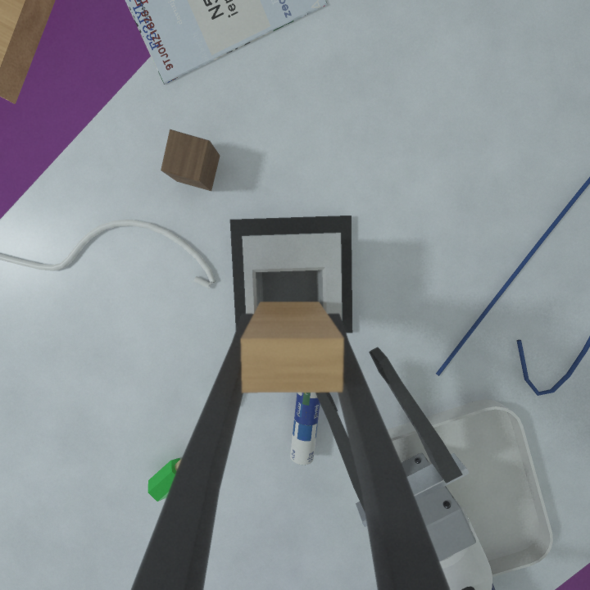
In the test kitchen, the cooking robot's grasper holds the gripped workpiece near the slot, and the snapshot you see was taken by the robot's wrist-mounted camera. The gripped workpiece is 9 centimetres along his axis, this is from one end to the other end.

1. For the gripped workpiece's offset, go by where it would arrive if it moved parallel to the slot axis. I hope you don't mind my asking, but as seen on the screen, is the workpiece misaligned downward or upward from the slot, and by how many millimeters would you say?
Downward, 16.9 mm
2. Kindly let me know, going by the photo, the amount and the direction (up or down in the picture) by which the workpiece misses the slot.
Down, 16.9 mm
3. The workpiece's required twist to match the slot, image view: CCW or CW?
CCW
